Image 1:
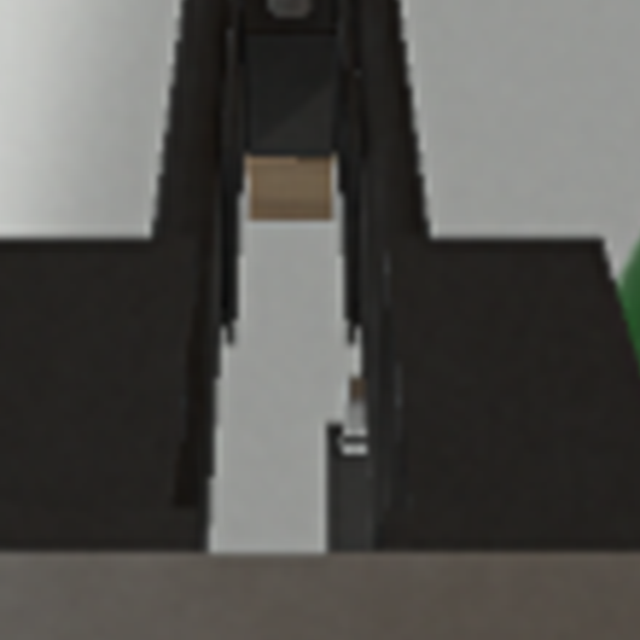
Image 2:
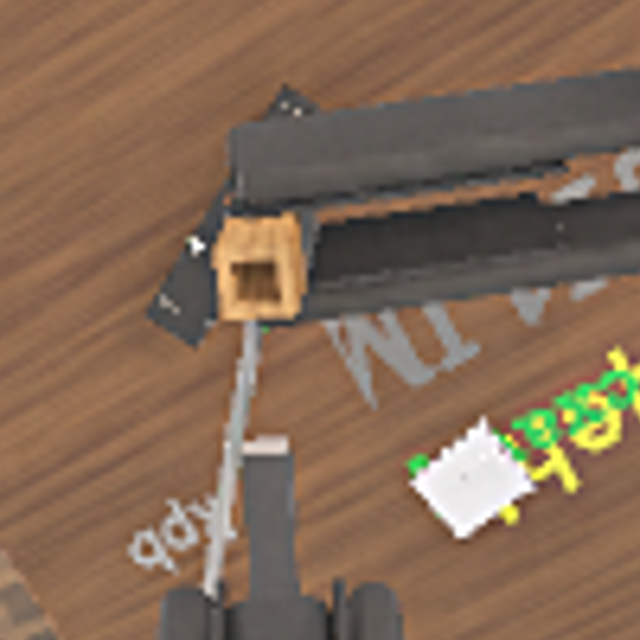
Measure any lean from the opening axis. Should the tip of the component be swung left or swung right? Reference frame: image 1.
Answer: It should be swung left.
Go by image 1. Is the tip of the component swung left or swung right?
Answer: It's swung right.
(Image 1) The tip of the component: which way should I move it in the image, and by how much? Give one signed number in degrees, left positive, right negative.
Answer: 3°
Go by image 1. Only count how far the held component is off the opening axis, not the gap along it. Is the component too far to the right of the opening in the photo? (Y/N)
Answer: Y
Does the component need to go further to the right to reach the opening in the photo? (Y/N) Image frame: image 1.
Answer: N
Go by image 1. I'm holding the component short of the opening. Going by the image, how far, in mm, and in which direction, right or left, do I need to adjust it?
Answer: 8 mm, left
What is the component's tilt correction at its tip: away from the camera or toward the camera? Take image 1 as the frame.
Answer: The tip needs 9° toward the camera.
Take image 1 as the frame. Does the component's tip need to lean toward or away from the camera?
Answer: It needs to lean toward the camera.
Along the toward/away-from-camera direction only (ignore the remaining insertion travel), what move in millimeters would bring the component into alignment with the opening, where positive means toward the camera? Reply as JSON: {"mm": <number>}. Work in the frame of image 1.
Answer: {"mm": -4}
